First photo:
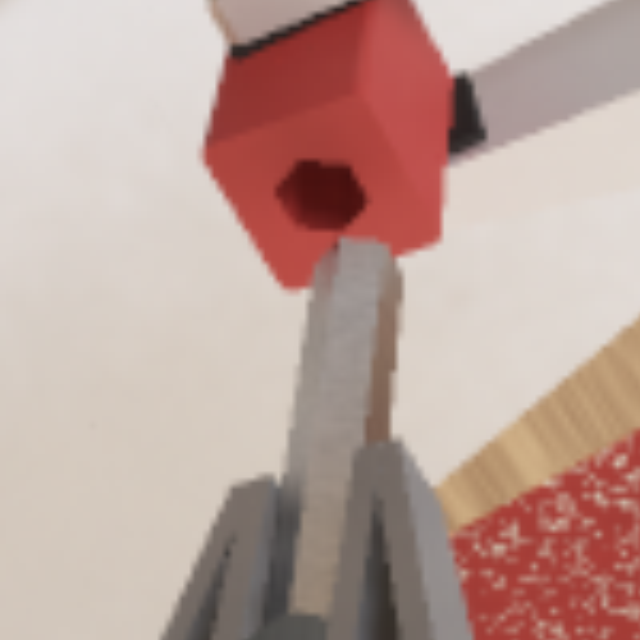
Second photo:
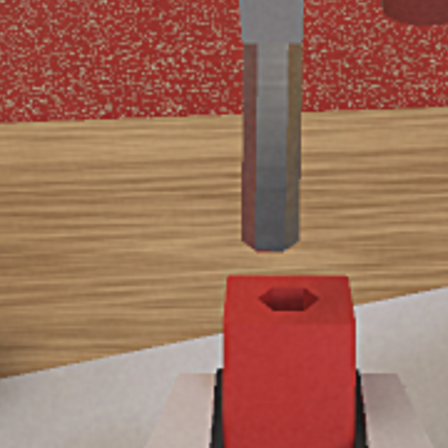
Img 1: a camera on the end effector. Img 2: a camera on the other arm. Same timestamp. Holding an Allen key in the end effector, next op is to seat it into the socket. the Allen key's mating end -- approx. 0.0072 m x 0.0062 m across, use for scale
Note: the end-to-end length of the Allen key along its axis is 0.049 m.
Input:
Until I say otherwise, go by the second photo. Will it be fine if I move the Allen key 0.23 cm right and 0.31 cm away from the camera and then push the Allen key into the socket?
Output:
Yes. It's already straight, so go ahead.
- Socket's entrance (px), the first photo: [321, 196]
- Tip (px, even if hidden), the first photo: [359, 268]
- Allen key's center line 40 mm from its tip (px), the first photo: [316, 630]
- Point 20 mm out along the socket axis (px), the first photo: [297, 351]
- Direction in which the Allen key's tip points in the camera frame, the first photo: [-0.01, -0.47, 0.88]
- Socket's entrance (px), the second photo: [288, 298]
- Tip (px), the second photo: [270, 244]
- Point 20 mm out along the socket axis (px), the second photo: [289, 145]
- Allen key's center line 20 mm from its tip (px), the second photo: [272, 86]
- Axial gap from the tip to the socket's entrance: 0.84 cm
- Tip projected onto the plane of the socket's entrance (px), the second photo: [270, 309]
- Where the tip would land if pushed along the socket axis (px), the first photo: [367, 206]
